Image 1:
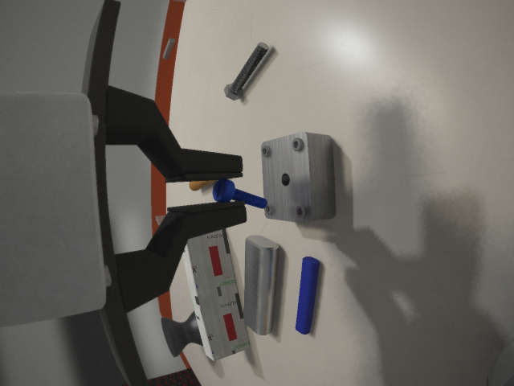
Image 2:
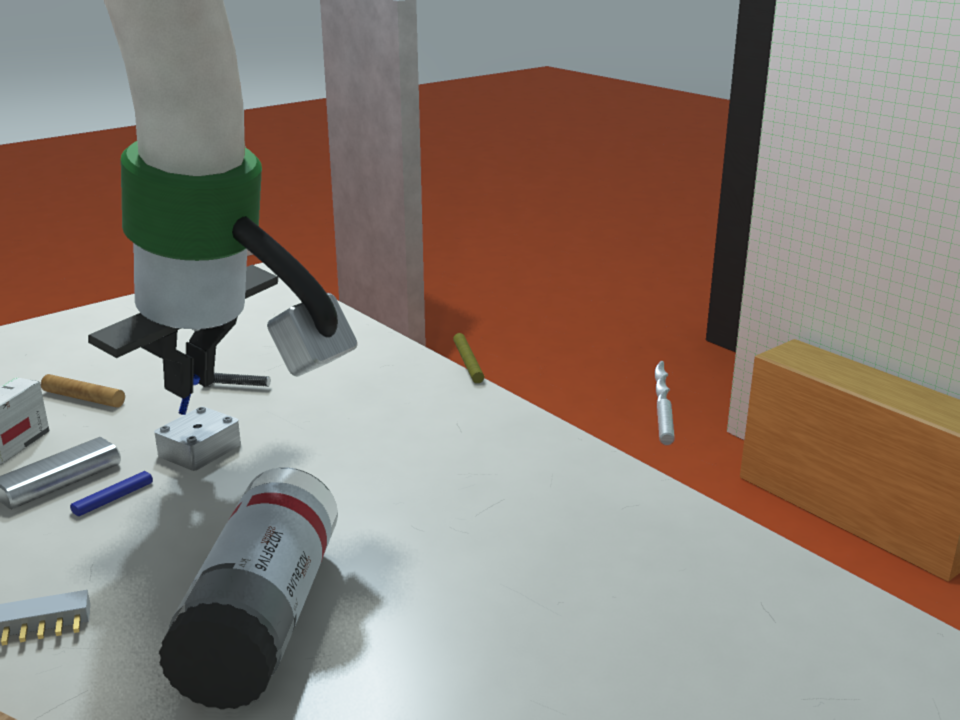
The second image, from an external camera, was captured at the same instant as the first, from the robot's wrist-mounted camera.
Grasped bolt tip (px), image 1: (263, 203)
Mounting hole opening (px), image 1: (285, 179)
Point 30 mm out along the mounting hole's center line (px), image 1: (230, 182)
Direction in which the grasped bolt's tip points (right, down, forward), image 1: [0.69, 0.25, 0.68]
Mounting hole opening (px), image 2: (197, 426)
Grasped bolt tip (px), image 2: (182, 413)
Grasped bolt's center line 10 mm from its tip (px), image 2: (185, 398)
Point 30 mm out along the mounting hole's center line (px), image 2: (191, 383)
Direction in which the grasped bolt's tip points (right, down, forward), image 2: [-0.31, 0.92, 0.24]
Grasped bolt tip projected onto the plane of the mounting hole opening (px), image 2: (184, 432)
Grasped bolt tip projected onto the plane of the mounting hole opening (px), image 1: (286, 201)
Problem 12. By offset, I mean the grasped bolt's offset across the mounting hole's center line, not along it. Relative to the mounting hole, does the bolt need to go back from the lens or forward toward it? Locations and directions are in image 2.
Back from the lens, 6.3 mm.
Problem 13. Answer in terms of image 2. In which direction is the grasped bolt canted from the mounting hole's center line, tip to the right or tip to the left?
Left
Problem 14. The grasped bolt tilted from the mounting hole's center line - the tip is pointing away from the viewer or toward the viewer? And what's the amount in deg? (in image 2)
Toward, 4°
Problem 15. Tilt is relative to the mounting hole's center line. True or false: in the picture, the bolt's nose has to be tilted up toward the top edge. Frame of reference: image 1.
True
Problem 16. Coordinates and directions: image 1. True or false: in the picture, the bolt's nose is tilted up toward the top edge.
False
